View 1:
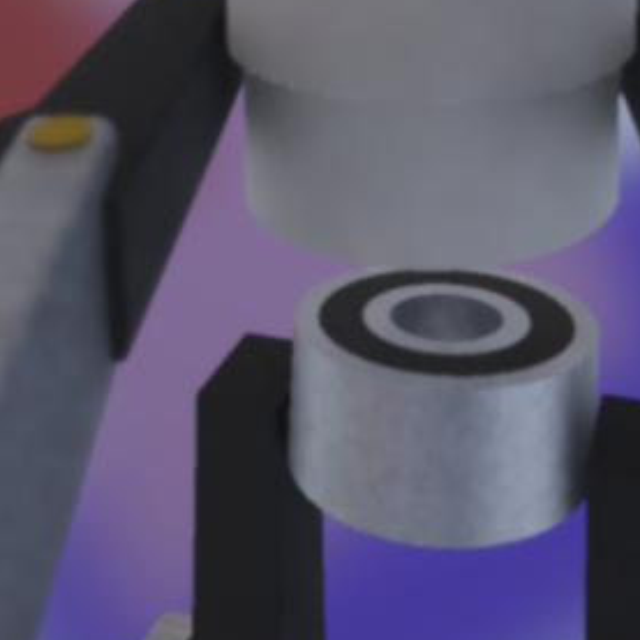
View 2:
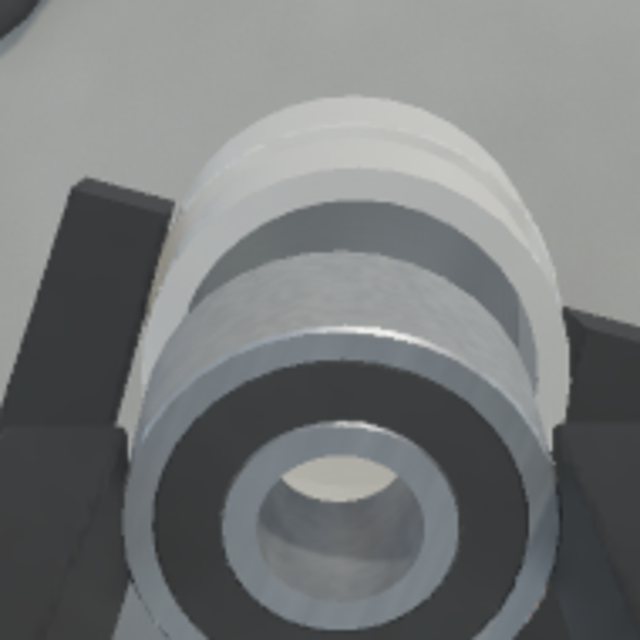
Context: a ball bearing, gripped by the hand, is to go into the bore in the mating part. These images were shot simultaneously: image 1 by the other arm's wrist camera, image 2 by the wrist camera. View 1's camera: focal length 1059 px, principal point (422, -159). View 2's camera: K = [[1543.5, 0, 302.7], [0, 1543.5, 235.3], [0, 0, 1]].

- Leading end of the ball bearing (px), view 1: (446, 316)
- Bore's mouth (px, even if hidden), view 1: (431, 179)
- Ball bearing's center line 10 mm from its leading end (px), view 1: (443, 408)
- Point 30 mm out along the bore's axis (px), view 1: (432, 439)
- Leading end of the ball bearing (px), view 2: (338, 435)
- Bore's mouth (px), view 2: (355, 378)
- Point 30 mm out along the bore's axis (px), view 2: (360, 506)
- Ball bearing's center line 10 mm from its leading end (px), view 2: (339, 496)
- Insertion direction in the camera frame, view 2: [0.02, -0.23, 0.97]
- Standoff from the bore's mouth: 15.4 mm
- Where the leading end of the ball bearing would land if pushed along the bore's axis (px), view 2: (338, 376)
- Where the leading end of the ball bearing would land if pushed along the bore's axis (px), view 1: (446, 181)
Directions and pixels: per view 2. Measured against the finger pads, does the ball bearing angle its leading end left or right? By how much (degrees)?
Left, 0.3°
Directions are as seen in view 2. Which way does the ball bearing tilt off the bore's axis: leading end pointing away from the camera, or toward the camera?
Toward
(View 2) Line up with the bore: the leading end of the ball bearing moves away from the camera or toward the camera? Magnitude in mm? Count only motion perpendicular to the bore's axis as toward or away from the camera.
Away, 0.2 mm
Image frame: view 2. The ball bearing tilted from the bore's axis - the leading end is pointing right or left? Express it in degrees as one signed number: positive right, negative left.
-0.2
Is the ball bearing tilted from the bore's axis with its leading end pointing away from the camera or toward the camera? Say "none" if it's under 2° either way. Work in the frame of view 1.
Away
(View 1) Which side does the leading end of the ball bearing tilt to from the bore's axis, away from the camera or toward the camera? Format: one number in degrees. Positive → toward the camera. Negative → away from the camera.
-7.1
